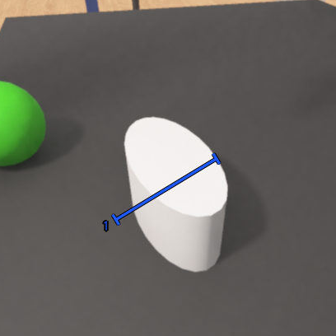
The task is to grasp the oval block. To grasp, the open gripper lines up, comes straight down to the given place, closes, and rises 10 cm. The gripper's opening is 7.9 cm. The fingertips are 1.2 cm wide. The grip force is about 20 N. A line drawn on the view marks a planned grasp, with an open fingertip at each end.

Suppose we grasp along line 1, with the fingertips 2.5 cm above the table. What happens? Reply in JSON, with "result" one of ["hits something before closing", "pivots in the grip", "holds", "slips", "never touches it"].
{"result": "holds"}
